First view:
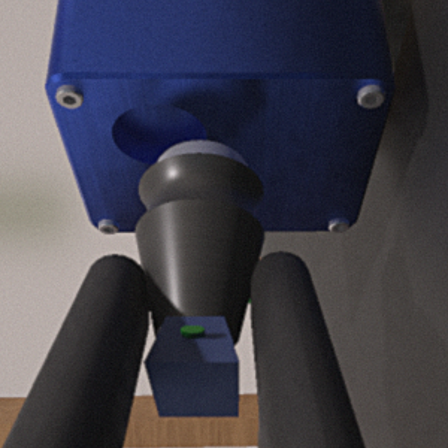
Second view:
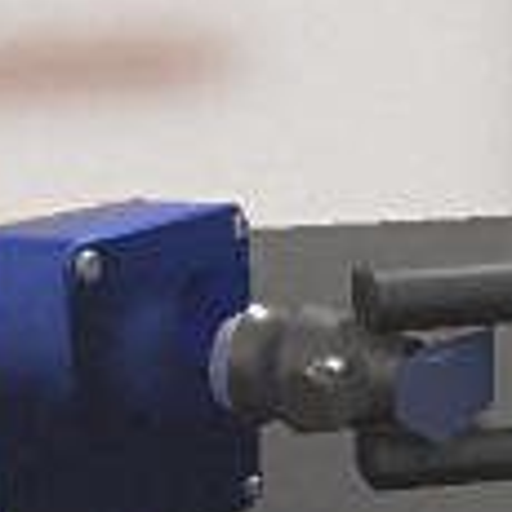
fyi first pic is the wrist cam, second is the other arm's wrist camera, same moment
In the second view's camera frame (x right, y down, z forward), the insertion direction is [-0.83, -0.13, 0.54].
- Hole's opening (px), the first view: (159, 136)
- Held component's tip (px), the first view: (202, 170)
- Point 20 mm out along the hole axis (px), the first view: (155, 208)
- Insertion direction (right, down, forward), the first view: [-0.02, -0.89, 0.46]
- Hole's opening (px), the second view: (206, 314)
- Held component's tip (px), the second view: (235, 363)
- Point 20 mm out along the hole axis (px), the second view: (282, 321)
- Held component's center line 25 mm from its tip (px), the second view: (336, 372)
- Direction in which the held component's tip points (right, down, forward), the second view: [-0.85, -0.11, 0.51]
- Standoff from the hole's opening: 8 mm
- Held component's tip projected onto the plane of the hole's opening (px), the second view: (204, 359)
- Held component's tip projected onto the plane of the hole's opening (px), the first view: (202, 141)
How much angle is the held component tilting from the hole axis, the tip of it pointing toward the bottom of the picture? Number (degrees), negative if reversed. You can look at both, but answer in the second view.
1
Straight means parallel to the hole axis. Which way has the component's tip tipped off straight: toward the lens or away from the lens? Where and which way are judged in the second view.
Toward the lens, by 2°.
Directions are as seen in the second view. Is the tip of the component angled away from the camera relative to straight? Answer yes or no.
no
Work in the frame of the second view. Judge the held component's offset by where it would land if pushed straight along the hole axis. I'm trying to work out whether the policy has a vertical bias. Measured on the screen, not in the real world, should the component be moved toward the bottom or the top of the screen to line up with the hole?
Top
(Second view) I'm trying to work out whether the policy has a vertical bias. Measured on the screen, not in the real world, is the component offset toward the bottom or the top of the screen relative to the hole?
Bottom
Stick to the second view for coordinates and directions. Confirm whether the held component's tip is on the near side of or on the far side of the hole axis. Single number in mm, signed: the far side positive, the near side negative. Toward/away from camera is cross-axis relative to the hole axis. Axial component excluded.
1
